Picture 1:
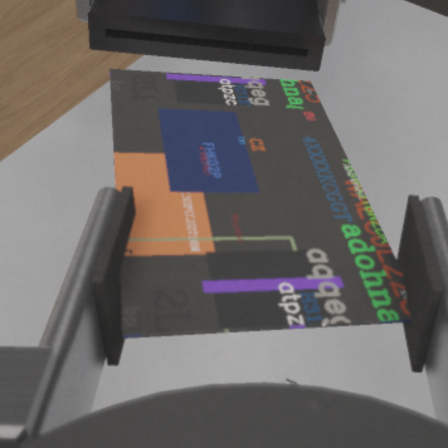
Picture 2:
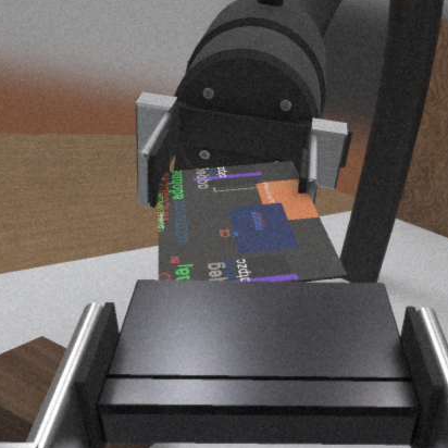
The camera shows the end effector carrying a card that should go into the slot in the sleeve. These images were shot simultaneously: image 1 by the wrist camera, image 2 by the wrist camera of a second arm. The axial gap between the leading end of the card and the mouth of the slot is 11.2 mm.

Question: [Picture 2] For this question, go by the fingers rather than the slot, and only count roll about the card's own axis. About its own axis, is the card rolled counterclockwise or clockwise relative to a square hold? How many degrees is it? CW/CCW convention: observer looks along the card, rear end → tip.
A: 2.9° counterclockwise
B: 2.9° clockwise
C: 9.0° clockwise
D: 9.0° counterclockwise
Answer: C
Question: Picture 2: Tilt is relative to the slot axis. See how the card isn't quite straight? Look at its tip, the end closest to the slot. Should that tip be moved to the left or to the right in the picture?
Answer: Left
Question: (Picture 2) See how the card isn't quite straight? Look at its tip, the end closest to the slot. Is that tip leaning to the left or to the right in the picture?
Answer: Right
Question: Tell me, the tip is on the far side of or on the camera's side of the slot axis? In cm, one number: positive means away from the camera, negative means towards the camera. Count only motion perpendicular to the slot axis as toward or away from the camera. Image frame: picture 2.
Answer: +0.4
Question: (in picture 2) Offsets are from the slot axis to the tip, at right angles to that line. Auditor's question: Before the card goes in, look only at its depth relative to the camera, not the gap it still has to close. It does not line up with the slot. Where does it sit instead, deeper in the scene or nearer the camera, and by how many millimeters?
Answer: Deeper in the scene, 4 mm
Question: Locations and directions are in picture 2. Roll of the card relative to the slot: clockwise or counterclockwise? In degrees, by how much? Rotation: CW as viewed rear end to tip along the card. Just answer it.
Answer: Clockwise, 2.8°
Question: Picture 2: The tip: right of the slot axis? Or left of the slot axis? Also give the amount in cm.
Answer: Left, 0.2 cm
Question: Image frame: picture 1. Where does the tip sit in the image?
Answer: (214, 76)
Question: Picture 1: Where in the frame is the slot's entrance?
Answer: (208, 43)
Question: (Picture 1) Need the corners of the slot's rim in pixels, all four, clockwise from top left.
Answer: (105, 28), (308, 49), (307, 56), (105, 36)
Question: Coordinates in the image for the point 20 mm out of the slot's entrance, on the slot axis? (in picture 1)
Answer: (207, 79)
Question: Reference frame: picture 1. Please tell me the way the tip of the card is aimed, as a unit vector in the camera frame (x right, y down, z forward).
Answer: [-0.23, -0.64, 0.73]
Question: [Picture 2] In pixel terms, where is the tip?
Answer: (254, 286)
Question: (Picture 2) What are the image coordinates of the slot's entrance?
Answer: (261, 298)
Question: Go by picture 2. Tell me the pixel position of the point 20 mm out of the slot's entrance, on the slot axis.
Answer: (261, 259)
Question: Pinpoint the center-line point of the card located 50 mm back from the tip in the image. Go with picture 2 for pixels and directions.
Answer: (235, 207)
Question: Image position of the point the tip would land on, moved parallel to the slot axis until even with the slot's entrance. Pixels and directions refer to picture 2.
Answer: (253, 310)
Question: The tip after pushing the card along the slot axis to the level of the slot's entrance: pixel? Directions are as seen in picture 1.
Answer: (214, 56)
